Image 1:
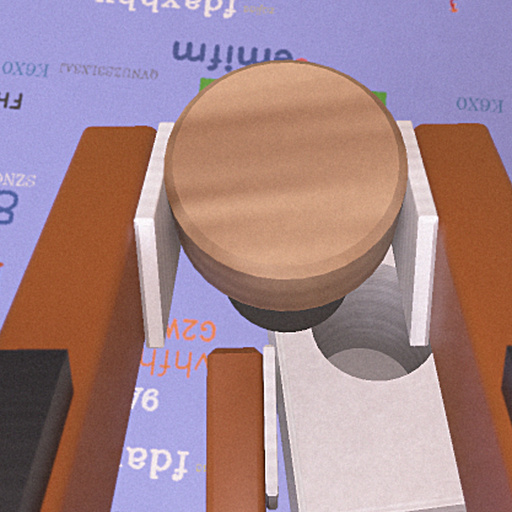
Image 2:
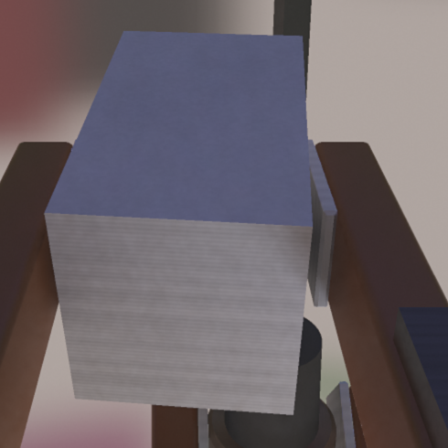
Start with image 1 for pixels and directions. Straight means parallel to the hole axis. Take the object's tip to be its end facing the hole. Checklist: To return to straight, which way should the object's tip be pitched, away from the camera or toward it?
The tip should be pitched 8° toward the camera.
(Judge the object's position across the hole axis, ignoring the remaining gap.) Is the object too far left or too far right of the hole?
left
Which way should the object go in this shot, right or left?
It should go right.
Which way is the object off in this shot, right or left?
It's off to the left.
